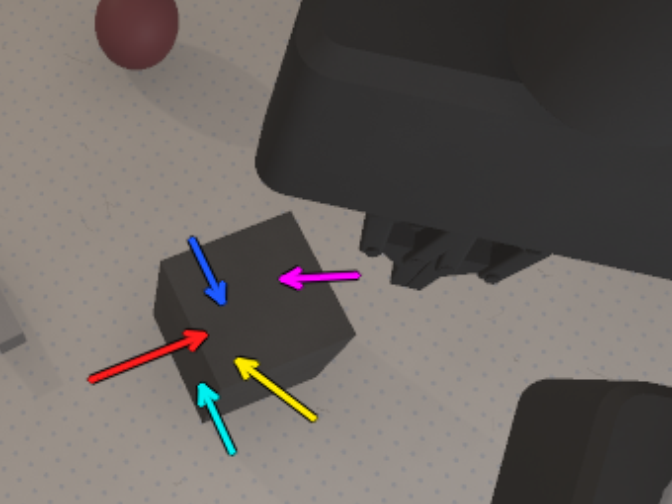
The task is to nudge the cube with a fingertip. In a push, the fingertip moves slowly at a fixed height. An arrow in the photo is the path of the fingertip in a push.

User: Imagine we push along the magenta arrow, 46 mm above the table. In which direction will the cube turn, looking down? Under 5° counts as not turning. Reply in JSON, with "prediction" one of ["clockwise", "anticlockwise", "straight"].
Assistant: {"prediction": "anticlockwise"}
